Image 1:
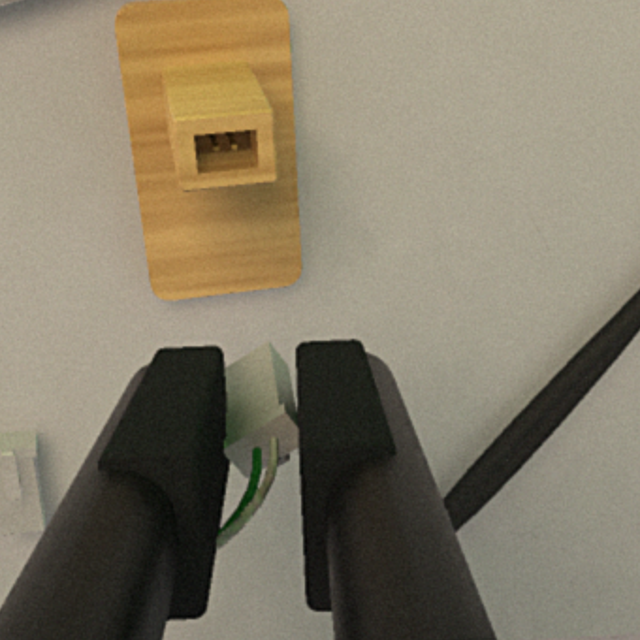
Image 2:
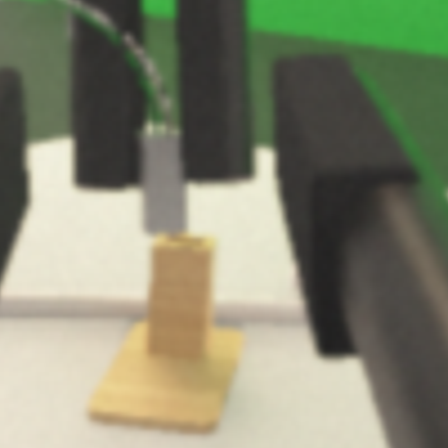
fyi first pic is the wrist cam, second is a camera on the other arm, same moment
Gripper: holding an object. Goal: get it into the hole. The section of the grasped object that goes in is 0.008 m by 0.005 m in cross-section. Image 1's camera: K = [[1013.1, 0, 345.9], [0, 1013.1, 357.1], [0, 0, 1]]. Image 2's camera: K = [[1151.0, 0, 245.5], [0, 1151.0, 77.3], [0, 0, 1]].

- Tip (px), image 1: (254, 366)
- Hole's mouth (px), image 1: (226, 151)
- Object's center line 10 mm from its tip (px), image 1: (259, 404)
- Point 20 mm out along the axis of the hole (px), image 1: (246, 207)
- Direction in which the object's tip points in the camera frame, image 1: [-0.14, -0.50, 0.86]
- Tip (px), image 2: (164, 232)
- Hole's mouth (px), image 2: (185, 240)
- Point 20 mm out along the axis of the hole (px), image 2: (190, 151)
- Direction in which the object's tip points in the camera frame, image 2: [0.01, 0.99, 0.13]
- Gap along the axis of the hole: 1.01 cm
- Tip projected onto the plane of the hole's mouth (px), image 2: (162, 281)
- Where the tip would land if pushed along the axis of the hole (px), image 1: (245, 332)
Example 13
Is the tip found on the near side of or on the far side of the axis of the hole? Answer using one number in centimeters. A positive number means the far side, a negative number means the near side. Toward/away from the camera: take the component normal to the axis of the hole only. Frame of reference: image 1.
2.79
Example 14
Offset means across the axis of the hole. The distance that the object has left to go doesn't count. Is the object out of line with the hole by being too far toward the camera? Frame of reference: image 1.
No
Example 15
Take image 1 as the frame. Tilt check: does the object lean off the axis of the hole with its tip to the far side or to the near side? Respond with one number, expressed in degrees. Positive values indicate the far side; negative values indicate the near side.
2
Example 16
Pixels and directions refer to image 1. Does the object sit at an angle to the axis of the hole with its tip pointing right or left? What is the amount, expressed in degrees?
Right, 4 degrees
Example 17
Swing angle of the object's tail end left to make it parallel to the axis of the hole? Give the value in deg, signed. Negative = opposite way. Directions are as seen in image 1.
-4
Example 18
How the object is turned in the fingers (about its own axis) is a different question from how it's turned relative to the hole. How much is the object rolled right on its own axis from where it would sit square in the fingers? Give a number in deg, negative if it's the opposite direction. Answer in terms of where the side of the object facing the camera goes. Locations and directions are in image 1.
-30
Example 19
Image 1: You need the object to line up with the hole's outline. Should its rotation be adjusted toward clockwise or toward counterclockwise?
It should be adjusted toward clockwise.
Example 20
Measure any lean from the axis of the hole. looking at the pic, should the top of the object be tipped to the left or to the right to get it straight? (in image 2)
right
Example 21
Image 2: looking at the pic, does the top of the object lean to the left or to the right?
left
